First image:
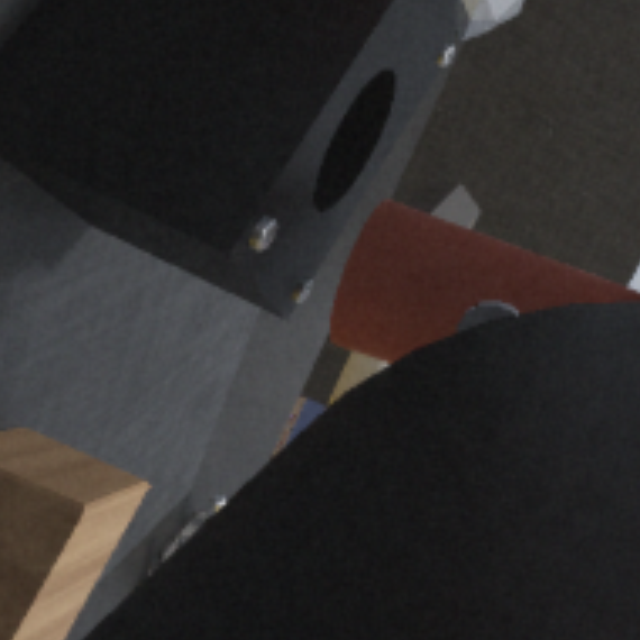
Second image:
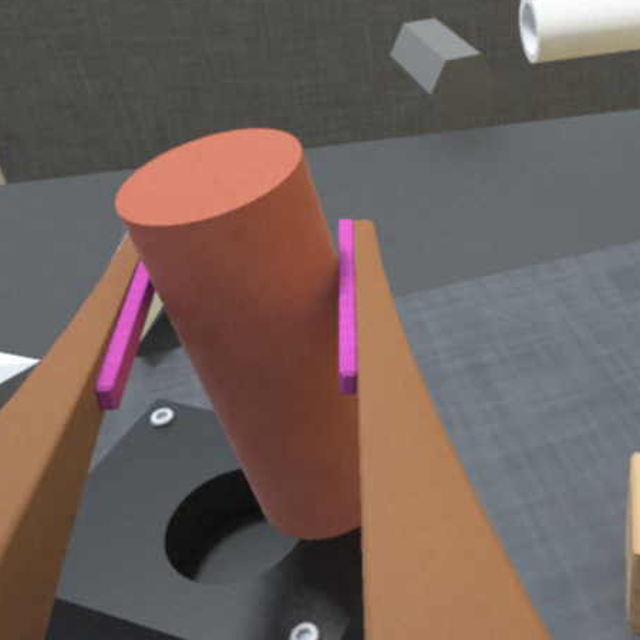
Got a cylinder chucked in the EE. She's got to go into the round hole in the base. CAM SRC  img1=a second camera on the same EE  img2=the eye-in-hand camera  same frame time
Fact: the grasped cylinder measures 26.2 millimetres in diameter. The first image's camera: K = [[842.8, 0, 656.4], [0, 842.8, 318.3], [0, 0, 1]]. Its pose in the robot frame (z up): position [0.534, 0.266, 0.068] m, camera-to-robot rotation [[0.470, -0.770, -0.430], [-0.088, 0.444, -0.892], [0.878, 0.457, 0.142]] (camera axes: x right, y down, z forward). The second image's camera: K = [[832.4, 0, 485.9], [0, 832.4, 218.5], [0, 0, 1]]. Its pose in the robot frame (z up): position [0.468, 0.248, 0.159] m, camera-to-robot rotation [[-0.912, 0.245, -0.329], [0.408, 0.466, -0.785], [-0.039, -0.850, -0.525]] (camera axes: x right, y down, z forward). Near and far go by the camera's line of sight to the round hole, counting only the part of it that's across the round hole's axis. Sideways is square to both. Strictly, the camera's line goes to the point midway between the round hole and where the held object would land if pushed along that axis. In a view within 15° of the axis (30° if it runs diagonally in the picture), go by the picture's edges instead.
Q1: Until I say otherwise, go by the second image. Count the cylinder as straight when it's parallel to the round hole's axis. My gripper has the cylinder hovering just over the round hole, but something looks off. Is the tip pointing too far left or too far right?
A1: Too far right.
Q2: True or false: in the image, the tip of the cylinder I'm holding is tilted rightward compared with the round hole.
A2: True
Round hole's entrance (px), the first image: (356,141)
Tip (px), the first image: (363,271)
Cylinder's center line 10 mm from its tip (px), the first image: (420,292)
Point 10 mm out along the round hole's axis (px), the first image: (411,170)
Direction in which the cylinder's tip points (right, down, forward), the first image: [-0.93, -0.34, -0.12]
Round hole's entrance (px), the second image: (237,521)
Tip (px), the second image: (332,476)
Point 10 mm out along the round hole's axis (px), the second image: (226,485)
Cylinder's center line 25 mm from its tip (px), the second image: (292,376)
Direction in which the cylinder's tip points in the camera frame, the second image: [0.17, 0.83, 0.53]
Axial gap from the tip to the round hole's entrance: 1.03 cm
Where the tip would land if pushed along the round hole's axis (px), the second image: (339,514)
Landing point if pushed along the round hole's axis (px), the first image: (306,243)
